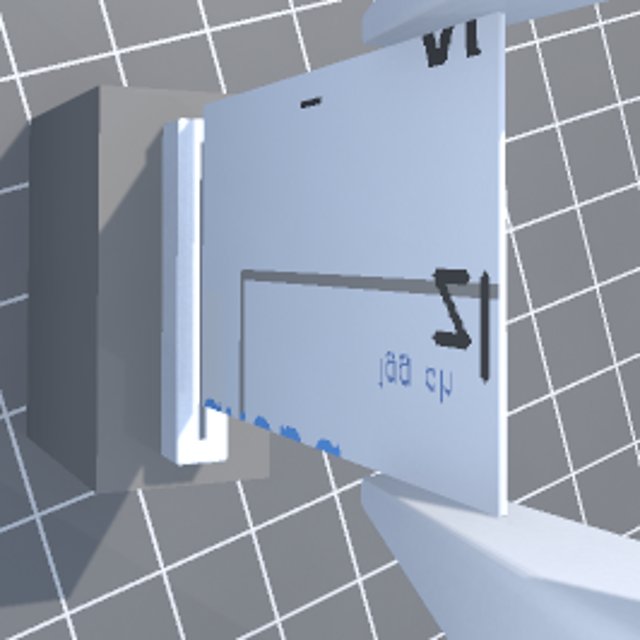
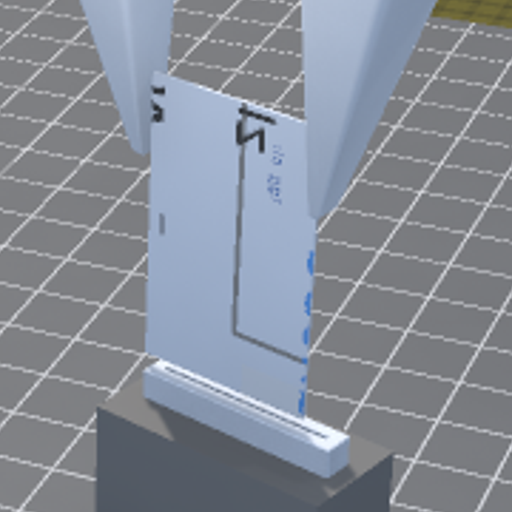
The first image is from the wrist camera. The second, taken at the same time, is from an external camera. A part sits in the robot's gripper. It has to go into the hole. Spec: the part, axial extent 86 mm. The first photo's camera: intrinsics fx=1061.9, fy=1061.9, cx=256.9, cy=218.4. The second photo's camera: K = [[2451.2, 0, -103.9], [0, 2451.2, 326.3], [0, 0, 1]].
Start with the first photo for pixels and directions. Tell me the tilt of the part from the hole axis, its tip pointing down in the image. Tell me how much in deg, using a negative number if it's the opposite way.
0

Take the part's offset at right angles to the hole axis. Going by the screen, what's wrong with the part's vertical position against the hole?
It's high

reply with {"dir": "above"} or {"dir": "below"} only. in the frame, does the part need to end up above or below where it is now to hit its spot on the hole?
{"dir": "below"}

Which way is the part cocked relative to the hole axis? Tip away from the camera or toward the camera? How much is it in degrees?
1° toward

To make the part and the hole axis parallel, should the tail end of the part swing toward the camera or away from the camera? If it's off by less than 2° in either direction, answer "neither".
neither

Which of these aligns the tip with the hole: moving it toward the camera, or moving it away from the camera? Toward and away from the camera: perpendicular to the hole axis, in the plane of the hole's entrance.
away

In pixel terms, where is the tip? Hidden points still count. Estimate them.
(204, 254)

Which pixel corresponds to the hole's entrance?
(203, 290)

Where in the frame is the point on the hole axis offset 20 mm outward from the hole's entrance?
(246, 296)

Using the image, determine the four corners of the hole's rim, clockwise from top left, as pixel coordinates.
(200, 147), (207, 148), (206, 434), (199, 434)

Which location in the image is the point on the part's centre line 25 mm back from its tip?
(263, 256)

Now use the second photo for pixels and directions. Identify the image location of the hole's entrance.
(244, 401)

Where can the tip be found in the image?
(223, 385)

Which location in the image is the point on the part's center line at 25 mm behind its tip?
(226, 305)

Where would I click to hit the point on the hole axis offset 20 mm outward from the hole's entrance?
(247, 338)

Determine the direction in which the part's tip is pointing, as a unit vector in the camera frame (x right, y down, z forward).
[0.03, 0.87, 0.50]

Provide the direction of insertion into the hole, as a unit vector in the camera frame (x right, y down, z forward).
[0.03, 0.86, 0.51]

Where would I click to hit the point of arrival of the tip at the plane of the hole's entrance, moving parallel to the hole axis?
(222, 394)

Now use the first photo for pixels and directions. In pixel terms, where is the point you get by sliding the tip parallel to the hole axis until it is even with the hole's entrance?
(198, 254)

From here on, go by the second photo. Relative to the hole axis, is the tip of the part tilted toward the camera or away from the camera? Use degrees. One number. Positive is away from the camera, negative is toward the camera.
-1
